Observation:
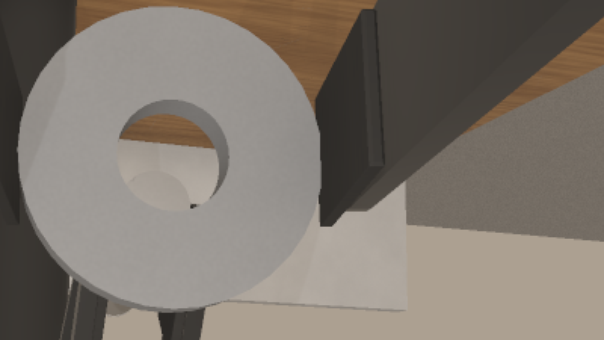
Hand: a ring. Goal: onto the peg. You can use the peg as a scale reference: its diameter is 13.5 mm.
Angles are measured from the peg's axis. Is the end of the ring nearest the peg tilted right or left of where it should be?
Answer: left
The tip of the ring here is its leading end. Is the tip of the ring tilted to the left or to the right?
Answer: The tip is tilted to the left.
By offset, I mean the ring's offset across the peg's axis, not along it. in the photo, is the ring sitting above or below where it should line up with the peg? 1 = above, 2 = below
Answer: 1
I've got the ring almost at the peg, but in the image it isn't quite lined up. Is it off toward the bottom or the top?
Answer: top
